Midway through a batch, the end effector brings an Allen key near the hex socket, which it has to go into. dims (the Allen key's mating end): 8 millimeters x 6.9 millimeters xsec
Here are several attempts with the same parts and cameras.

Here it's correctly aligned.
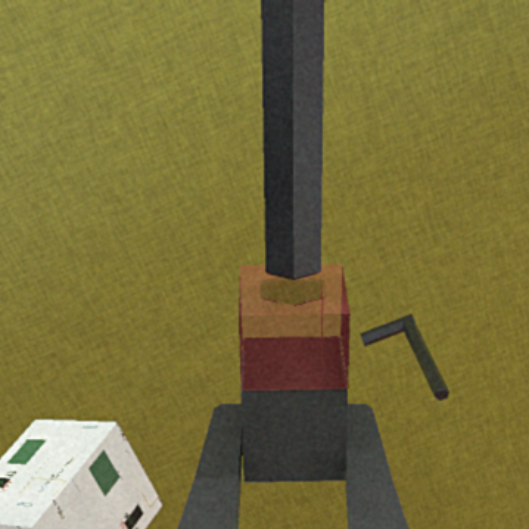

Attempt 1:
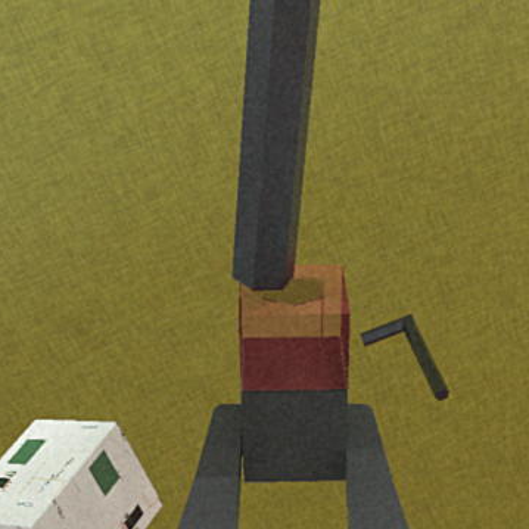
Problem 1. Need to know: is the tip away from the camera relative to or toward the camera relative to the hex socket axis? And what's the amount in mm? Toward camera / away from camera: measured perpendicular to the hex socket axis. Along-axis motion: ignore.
0.2 mm toward

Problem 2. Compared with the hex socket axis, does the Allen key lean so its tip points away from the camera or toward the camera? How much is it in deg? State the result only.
0 degrees

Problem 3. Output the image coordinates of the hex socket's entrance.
(292, 288)

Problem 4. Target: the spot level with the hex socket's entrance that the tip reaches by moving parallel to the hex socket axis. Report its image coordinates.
(262, 289)

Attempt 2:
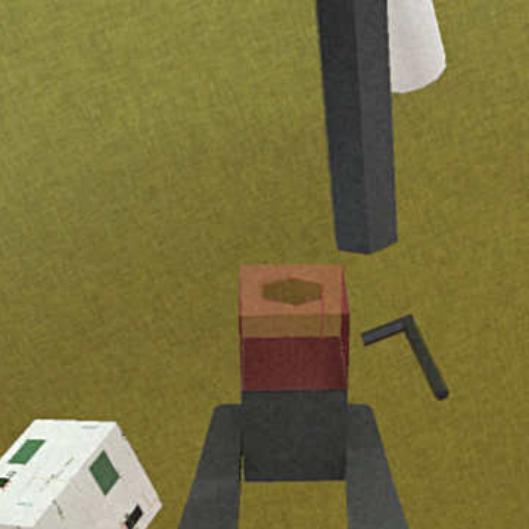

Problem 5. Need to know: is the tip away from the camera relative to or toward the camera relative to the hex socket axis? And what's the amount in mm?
9.4 mm toward

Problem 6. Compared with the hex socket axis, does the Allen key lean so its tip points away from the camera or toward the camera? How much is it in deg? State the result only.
5 degrees away

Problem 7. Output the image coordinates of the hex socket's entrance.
(292, 288)

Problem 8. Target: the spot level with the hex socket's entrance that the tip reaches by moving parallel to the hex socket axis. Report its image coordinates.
(362, 322)

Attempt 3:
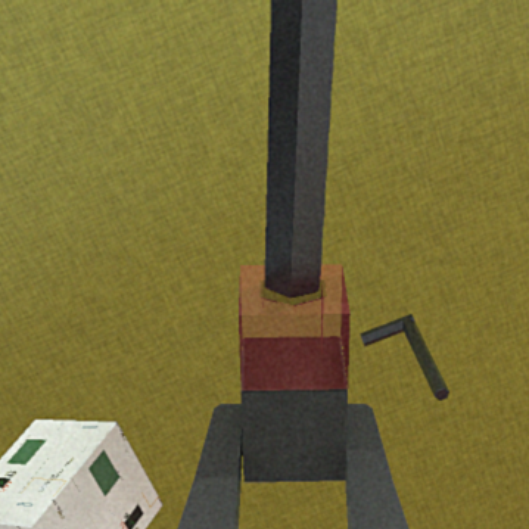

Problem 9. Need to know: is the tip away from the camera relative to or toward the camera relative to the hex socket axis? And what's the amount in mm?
0.2 mm away

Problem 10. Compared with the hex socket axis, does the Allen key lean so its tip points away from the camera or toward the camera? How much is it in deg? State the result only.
7 degrees away

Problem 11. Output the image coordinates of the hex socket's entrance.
(292, 288)

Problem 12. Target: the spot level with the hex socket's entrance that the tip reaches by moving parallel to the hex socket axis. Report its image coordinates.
(292, 288)

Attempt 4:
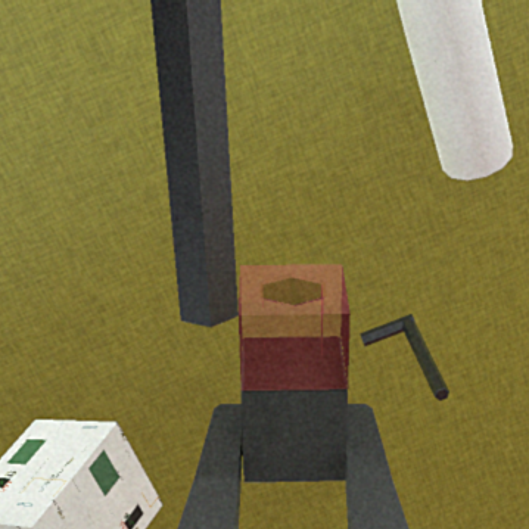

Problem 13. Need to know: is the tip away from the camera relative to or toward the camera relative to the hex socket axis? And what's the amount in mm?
7.4 mm toward

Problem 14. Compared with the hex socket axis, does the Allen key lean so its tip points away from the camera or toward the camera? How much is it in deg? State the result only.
6 degrees away

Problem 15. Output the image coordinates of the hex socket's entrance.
(292, 288)

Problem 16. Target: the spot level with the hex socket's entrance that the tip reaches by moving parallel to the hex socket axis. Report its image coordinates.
(208, 316)

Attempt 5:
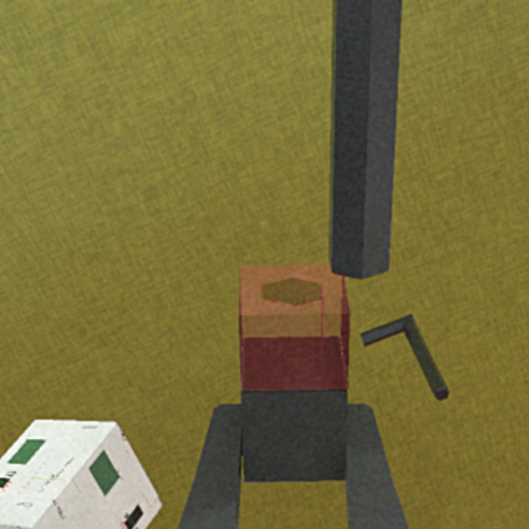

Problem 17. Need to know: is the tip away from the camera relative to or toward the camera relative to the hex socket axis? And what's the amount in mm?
4.2 mm toward

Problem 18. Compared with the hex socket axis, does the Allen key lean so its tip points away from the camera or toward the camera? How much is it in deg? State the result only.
0 degrees

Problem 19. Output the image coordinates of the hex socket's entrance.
(292, 288)

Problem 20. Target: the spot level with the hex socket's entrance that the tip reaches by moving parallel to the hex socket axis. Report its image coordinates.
(357, 303)

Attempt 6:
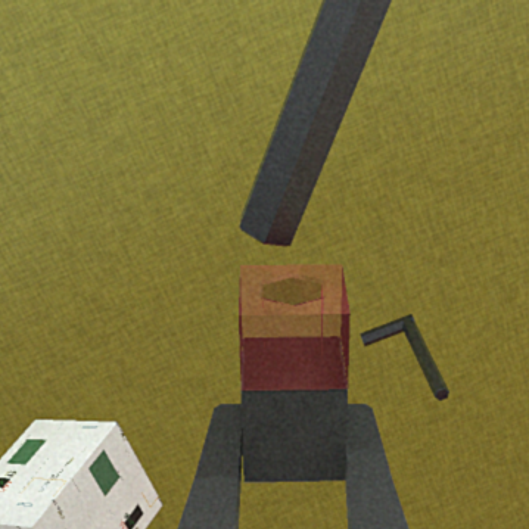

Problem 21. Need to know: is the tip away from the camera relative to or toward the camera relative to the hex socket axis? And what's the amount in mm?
4.6 mm away

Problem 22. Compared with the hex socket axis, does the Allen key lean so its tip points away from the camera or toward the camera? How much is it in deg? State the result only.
2 degrees away

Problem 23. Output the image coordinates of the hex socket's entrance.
(292, 288)

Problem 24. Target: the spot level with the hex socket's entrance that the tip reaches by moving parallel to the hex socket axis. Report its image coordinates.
(265, 273)

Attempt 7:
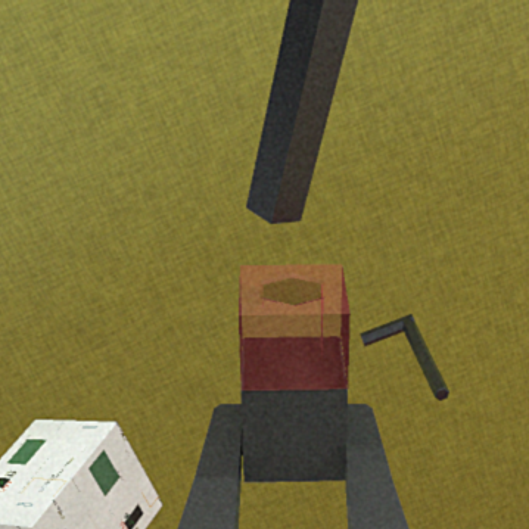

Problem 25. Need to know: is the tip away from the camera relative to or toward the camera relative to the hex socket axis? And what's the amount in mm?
1.4 mm away

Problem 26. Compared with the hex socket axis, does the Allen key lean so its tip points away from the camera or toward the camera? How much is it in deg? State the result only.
16 degrees away

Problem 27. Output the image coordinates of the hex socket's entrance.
(292, 288)

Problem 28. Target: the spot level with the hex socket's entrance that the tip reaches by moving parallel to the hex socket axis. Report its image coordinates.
(275, 283)
